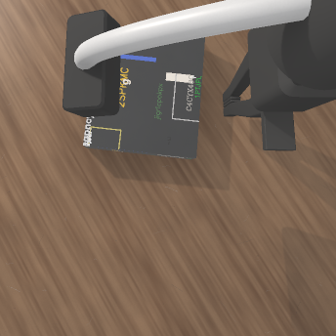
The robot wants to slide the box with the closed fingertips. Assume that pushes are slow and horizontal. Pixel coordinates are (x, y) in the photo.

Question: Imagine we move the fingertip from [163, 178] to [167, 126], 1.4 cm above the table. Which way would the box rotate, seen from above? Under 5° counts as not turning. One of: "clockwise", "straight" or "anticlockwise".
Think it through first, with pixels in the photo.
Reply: In the photo, it goes mostly up.
The center of mass is at [145, 92].
The push's line passes right of the center of mass.
Pushing up, right of the center of mass, turns it counterclockwise.
Answer: anticlockwise
